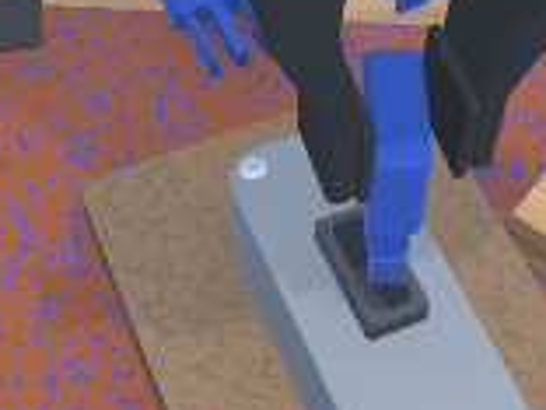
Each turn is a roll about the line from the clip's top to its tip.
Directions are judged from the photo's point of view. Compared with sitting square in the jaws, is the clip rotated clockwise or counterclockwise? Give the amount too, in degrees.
17 degrees clockwise
